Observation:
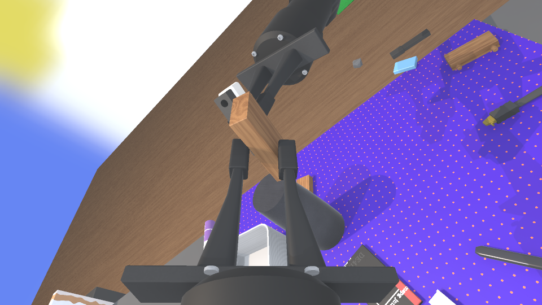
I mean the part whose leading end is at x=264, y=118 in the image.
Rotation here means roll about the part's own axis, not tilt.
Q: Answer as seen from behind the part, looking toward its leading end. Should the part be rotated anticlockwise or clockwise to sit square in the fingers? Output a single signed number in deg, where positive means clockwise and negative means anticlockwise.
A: 31
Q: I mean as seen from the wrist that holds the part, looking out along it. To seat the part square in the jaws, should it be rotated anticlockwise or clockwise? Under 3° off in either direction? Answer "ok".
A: clockwise
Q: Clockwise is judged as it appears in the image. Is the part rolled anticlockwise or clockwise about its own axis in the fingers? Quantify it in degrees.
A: anticlockwise, 31°
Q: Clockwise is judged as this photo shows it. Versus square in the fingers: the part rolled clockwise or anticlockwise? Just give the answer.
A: anticlockwise
